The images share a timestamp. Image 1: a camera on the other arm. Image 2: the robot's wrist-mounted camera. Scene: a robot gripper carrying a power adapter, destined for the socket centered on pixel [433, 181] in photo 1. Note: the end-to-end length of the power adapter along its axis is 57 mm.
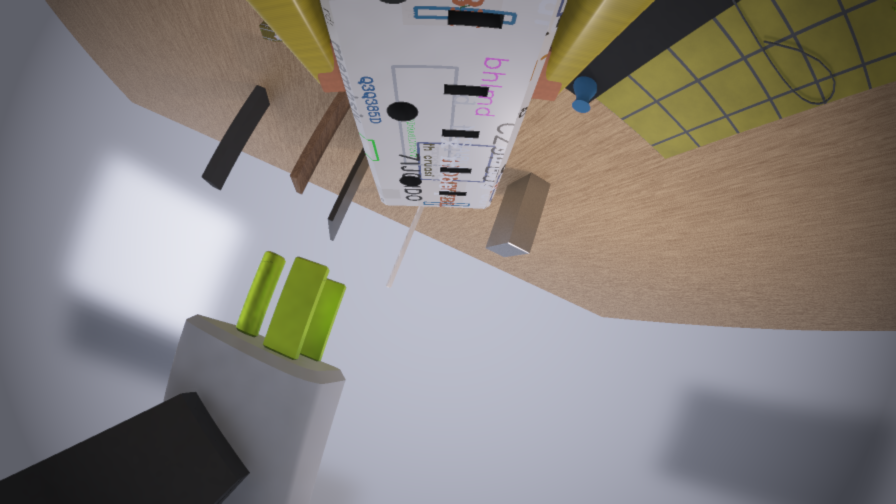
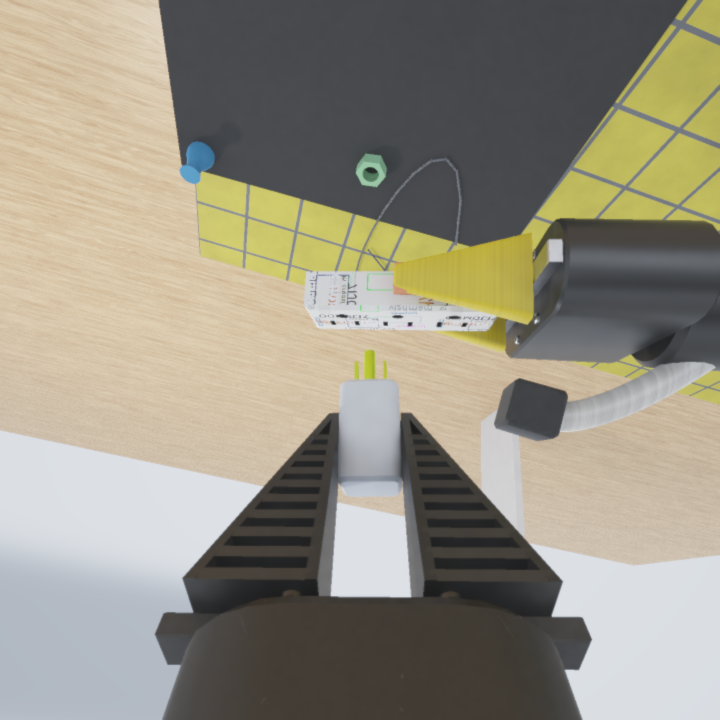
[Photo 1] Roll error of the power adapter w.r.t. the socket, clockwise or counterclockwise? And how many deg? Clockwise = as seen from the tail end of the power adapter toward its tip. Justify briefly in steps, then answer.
Across its tip, its midline runs from (267, 251) to (338, 276)
Matched to the socket, that would run from (267, 251) to (338, 276)
So it's rolled about 0°
Answer: 0°

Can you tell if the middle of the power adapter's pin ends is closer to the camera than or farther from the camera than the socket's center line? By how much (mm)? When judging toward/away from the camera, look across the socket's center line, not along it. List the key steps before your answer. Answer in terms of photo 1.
Photo 1: tip at (300, 263), socket at (433, 181)
Photo 2: tip at (370, 358), socket at (344, 319)
Let g be the gap along the axis, d the offset away from photo 1's camera, and s the offset to the right in photo 1
s ≈ -27.3 mm
In photo 1 it looks 15.9 mm out along the axis: 0.89 g + 0.46 d + 0.08 s = 15.9
In photo 2 it looks 12.6 mm across the axis (right is positive): -1.0 d - 0.05 s = 12.6
Solving: g = 26.1 mm, d = -11.2 mm
Answer: 11.2 mm closer

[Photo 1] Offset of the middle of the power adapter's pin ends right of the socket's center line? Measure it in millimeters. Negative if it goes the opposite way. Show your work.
Tip at (300, 263), socket at (433, 181)
Gap along the axis ≈ 26.2 mm
Pushed straight in, it lands at (321, 146)
Its miss has a component of 116.6 px left
Scale that way ≈ 4.28 px/mm
Offset = 116.6 / 4.28 = 27.2 mm
Answer: -27.2

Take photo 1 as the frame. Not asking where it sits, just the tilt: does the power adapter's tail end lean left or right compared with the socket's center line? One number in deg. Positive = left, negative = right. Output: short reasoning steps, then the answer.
Tip at (300, 263)
30 mm back along its center line: (250, 410)
If it were straight, that would be at (291, 421)
The difference has a component of 40.7 px left
At about 5.06 px/mm, that's 40.7 / 5.06 = 8.0 mm
Its tail end leans asin(8.0 / 30) = 15° that way, so its tip points right
Answer: +15
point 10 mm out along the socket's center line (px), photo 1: (432, 218)
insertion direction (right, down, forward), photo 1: [0.03, -0.96, 0.27]
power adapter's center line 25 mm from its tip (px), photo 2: (370, 411)
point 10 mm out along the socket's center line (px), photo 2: (342, 338)
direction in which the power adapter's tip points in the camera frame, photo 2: [0.01, -0.87, 0.49]
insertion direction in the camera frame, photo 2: [0.05, -0.97, 0.24]
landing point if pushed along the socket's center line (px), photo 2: (372, 302)

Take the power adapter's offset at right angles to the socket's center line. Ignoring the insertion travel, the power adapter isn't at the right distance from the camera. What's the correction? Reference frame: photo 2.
Move it farther from the camera.

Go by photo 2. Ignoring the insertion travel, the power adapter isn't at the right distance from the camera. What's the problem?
It's too close to the camera.
